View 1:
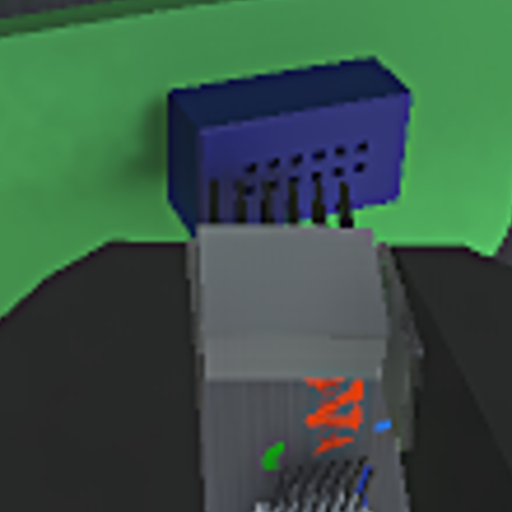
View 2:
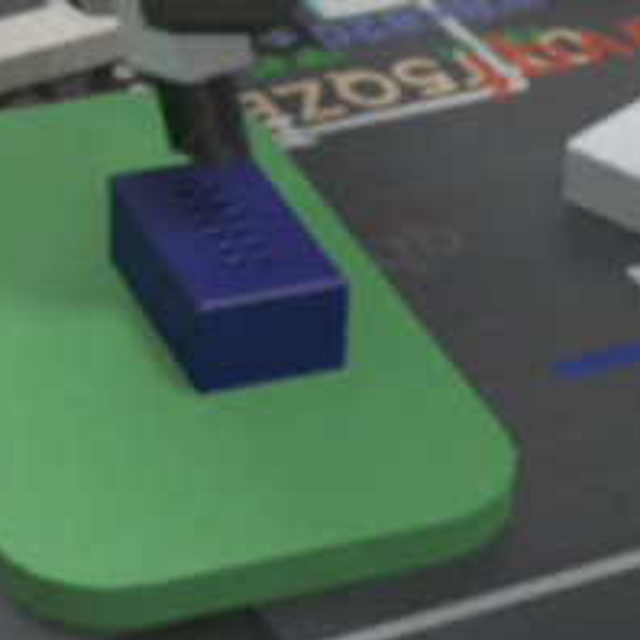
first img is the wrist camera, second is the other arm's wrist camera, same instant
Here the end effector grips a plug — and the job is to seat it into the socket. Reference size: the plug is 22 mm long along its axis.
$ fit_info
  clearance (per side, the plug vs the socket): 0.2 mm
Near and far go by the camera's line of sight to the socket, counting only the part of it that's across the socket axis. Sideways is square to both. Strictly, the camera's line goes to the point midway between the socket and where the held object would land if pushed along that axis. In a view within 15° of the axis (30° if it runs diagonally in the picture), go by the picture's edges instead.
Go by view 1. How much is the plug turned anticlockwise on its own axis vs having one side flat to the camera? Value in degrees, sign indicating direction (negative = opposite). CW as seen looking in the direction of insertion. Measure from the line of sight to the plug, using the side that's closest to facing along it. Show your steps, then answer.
Across its leading end, its midline runs from (209, 192) to (345, 194)
Square to the camera, that would run from (209, 199) to (345, 186)
So it's rolled about 8° clockwise
Answer: -8

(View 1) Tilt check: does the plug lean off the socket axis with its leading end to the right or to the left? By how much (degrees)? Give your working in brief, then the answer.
Leading end at (277, 193)
20 mm back along its center line: (292, 344)
If it were straight, that would be at (372, 313)
The difference has a component of 82.1 px to the left
At about 11.4 px/mm, that's 82.1 / 11.4 = 7.2 mm
Its back end leans asin(7.2 / 20) = 21° that way, so its leading end points to the right
Answer: right, 21°

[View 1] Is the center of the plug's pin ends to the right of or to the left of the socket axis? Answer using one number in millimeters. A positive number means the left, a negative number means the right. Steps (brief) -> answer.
Leading end at (277, 193), socket at (306, 169)
Gap along the axis ≈ 3.8 mm
Pushed straight in, it lands at (262, 173)
Its miss has a component of 37.2 px to the left
Scale that way ≈ 9.82 px/mm
Offset = 37.2 / 9.82 = 3.8 mm
Answer: 3.8

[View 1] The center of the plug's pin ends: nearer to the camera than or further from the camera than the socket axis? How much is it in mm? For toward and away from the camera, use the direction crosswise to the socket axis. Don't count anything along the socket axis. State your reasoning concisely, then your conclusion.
View 1: leading end at (277, 193), socket at (306, 169)
View 2: leading end at (211, 156), socket at (225, 224)
Let g be the gap along the axis, d the offset away from view 1's camera, and s the offset to the right in view 1
s ≈ -3.8 mm
In view 1 it looks -0.1 mm out along the axis: 0.67 g + 0.74 d + 0.02 s = -0.1
In view 2 it looks 5.7 mm out along the axis: 0.87 g - 0.41 d - 0.27 s = 5.7
Solving: g = 3.8 mm, d = -3.4 mm
Answer: nearer, 3.4 mm

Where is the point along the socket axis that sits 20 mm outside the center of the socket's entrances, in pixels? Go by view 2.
(228, 3)

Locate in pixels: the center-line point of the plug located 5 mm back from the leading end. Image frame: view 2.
(197, 98)

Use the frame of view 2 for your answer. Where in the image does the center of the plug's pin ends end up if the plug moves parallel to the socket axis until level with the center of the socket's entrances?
(211, 195)

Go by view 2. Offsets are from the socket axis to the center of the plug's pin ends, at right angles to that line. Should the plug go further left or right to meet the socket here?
right

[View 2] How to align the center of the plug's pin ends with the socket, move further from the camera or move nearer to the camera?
nearer

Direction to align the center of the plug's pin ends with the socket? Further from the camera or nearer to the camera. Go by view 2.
nearer
